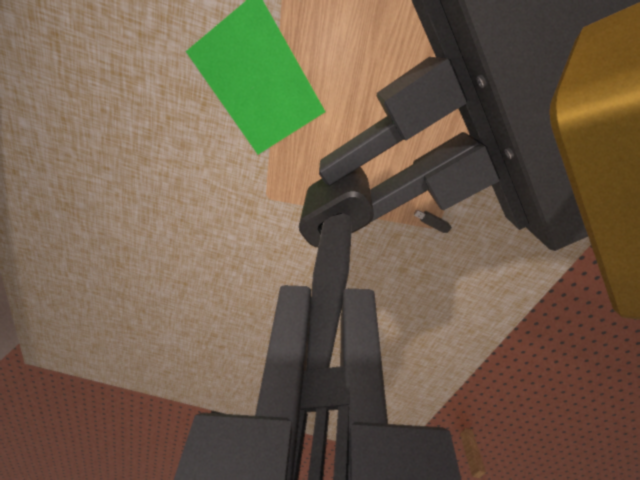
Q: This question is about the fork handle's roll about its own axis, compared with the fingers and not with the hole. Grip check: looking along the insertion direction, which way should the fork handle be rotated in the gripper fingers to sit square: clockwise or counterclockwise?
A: Clockwise
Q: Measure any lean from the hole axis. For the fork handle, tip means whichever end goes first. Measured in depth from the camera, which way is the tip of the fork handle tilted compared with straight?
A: Toward the camera
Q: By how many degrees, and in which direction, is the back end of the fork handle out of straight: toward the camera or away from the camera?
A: 2°, away from the camera
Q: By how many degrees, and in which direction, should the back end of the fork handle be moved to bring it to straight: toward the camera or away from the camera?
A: 2°, toward the camera
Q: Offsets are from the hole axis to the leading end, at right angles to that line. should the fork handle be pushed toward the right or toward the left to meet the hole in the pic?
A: toward the left
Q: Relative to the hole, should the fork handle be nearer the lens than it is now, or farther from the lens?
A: Farther
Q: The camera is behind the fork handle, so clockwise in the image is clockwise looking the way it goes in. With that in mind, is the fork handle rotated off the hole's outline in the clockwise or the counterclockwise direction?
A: It's rotated off in the clockwise direction.
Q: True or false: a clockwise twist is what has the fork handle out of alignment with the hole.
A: True
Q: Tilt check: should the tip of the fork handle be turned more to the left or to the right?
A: left
